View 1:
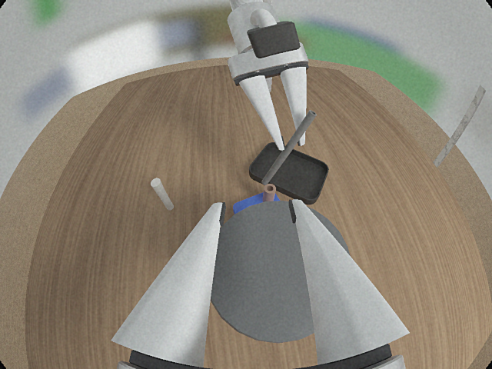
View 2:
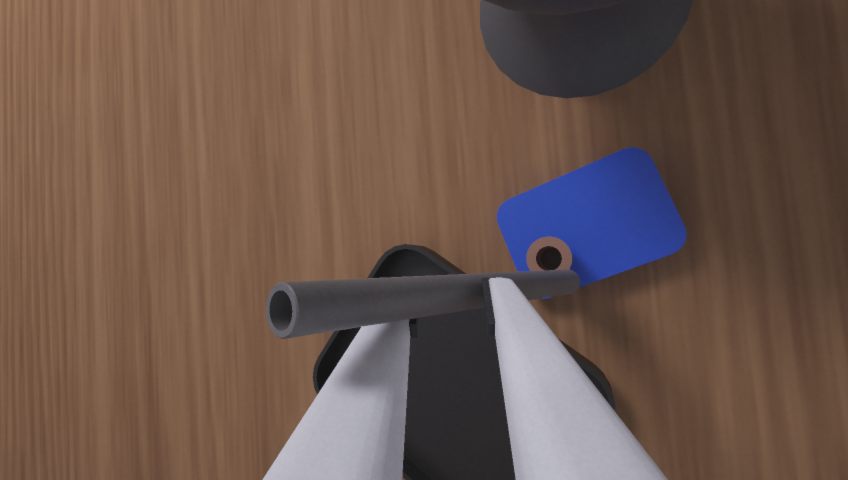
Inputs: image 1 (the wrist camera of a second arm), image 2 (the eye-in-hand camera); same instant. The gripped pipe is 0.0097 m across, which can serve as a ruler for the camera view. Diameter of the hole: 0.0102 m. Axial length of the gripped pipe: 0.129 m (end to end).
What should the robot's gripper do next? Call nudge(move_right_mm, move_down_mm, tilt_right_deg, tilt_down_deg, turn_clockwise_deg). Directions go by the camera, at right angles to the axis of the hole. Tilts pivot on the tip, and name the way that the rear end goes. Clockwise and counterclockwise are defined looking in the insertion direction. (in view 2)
nudge(-7.4, -9.2, 21, 0, 0)
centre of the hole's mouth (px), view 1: (270, 188)
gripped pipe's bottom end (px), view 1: (264, 182)
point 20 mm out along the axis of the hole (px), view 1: (271, 179)
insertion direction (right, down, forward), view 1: [0.00, 0.61, 0.79]
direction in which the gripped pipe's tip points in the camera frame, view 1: [-0.35, 0.58, 0.73]
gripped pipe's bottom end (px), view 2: (567, 281)
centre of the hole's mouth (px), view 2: (548, 258)
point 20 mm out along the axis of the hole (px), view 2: (545, 258)
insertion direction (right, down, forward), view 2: [0.32, 0.04, 0.95]
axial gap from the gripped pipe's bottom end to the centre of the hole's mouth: 3 mm
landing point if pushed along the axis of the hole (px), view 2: (568, 281)
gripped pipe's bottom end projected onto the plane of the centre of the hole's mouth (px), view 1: (264, 183)

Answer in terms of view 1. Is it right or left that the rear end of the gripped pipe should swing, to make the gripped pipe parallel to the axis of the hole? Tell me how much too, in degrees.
left, 19.9°

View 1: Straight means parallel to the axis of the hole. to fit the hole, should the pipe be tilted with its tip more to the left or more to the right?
right

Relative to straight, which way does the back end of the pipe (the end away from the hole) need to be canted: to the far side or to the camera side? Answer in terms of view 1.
Camera side

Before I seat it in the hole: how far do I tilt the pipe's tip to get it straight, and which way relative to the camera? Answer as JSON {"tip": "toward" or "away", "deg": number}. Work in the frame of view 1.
{"tip": "away", "deg": 5.1}
